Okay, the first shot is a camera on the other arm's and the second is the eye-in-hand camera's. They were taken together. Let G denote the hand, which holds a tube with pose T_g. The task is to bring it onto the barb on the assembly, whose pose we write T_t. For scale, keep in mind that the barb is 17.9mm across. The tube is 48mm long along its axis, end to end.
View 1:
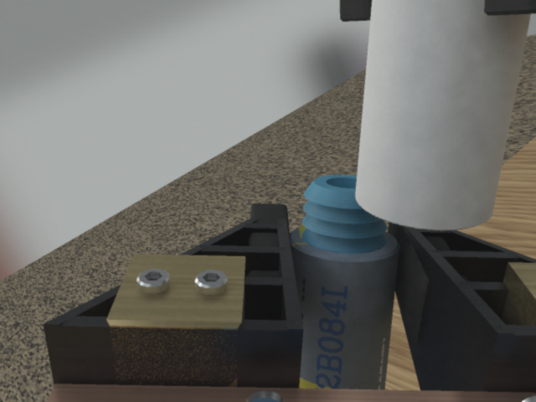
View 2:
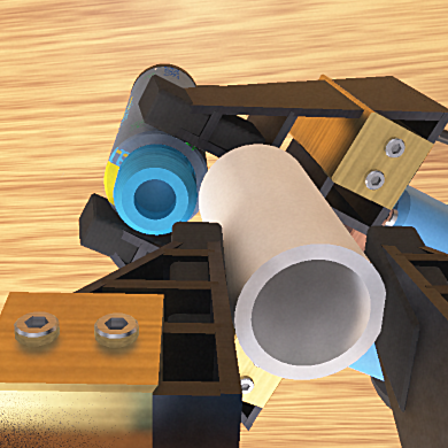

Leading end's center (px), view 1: (422, 202)
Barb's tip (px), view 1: (347, 182)
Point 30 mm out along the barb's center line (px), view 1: (358, 31)
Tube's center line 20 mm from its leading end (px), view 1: (437, 88)
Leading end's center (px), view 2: (254, 197)
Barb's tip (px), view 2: (155, 199)
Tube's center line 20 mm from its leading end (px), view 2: (273, 236)
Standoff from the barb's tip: 1 mm
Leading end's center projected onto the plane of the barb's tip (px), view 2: (253, 195)
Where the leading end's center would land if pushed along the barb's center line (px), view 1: (421, 209)
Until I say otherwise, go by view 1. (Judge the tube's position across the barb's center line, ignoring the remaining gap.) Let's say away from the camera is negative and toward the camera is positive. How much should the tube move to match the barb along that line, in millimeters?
-15 mm
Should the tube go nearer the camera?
No
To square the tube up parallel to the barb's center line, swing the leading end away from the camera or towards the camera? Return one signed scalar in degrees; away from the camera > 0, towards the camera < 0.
-6
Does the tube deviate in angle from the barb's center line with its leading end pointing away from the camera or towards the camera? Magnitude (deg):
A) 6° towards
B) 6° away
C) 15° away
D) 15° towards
B
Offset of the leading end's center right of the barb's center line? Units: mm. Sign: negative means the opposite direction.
14
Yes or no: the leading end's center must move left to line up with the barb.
Yes
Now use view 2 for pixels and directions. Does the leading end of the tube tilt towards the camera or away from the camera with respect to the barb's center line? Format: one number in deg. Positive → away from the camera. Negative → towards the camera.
-4
